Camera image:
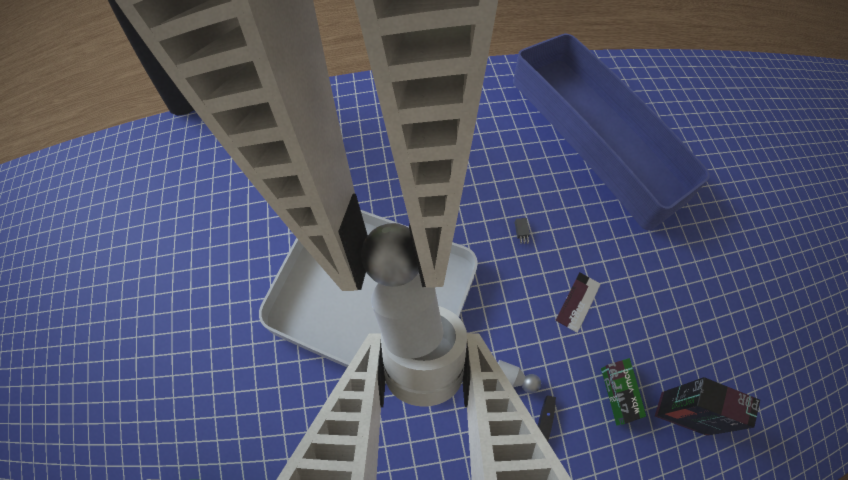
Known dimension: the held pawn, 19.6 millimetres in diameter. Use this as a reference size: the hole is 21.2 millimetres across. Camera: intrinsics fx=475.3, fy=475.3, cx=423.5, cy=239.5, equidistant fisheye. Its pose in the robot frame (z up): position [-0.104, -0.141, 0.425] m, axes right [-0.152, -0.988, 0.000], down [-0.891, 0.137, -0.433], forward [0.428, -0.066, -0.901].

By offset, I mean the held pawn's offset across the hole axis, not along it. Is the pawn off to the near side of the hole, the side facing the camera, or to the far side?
near
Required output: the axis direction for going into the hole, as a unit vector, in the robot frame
[-0.42, 0.07, -0.90]
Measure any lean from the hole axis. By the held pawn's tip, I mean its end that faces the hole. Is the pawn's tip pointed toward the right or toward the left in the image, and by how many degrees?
Toward the right, 9°
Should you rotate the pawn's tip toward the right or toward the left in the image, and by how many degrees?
Toward the left, 9°
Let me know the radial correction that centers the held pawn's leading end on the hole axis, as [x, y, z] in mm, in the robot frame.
[1.1, -3.5, -0.8]
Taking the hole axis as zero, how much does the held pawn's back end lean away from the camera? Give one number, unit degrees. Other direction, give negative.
1
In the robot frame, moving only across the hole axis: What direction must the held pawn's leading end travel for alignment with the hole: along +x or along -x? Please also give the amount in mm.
1.1 mm +x
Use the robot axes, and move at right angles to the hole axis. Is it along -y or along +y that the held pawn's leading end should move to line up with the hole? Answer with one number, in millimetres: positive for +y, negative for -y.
-3.5
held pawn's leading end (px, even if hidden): [413, 335]
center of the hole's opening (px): [424, 335]
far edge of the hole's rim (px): [423, 311]
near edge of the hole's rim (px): [424, 360]
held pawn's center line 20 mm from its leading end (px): [402, 292]
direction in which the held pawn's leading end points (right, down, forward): [0.15, 0.78, 0.61]
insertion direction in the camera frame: [0.00, 0.78, 0.63]
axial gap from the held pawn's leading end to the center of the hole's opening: 1.9 mm
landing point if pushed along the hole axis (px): [413, 339]
